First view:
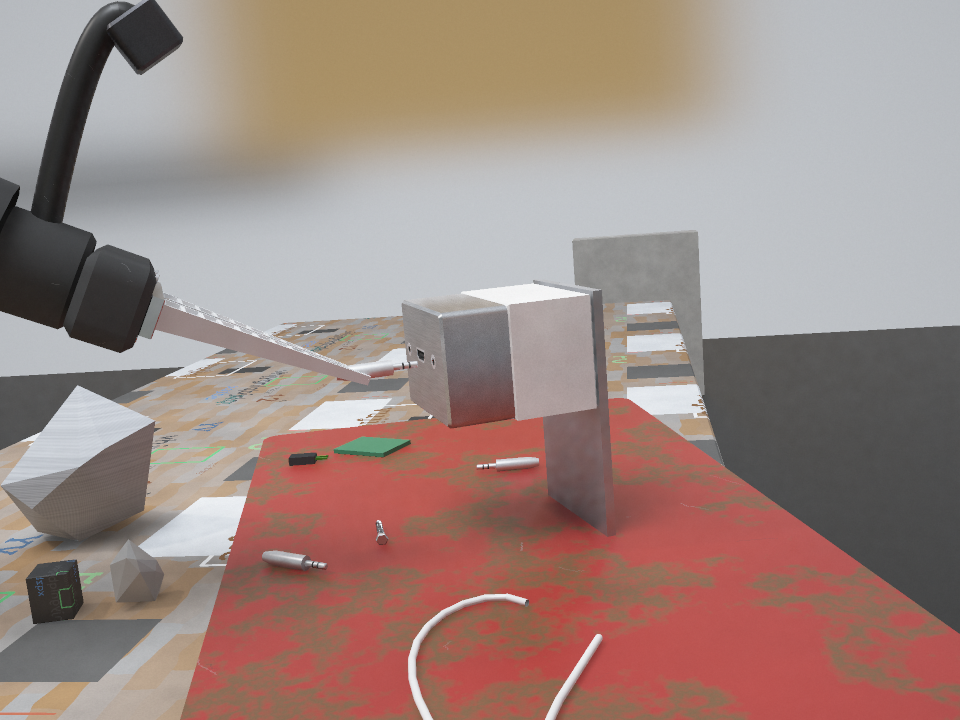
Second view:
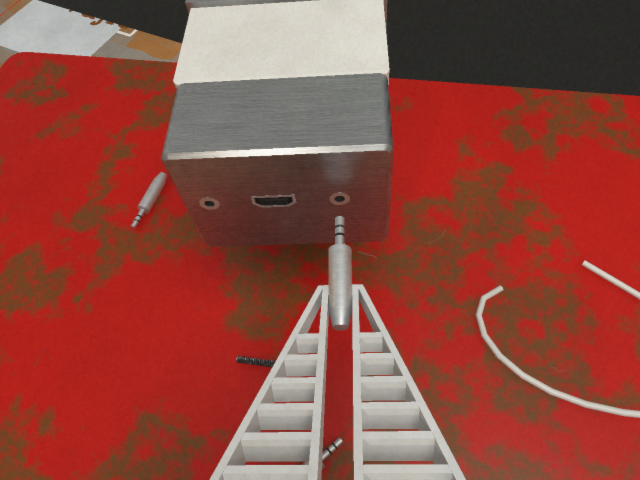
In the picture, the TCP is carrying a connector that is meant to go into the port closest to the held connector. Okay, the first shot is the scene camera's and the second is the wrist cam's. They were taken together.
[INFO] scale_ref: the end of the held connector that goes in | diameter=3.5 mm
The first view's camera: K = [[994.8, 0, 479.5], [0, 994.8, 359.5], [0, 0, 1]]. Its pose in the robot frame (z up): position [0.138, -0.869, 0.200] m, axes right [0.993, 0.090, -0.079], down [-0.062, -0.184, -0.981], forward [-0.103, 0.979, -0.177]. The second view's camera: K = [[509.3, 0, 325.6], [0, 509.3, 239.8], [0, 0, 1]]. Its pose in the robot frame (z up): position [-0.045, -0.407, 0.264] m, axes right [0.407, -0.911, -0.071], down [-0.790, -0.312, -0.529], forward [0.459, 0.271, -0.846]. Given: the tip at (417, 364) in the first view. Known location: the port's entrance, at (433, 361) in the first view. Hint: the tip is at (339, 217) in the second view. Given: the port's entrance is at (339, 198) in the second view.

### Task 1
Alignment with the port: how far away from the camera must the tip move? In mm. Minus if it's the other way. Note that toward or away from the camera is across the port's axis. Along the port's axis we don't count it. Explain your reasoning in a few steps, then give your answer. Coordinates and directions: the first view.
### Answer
The first view: tip at (417, 364), port at (433, 361)
The second view: tip at (339, 217), port at (339, 198)
Let g be the gap along the axis, d the offset away from the first view's camera, and s the offset downward in the first view
s ≈ 0.0 mm
In the first view it looks 8.4 mm out along the axis: 0.97 g + 0.26 d = 8.4
In the second view it looks 0.0 mm across the axis (right is positive): -0.97 d + 0.22 s = 0.0
Solving: g = 8.7 mm, d = 0.0 mm
So: 0.0
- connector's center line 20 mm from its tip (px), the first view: (380, 369)
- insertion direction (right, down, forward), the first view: [0.94, -0.13, 0.30]
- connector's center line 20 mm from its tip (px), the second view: (340, 264)
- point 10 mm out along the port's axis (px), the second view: (339, 220)
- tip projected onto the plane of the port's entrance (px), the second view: (339, 198)
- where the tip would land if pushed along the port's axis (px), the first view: (433, 361)
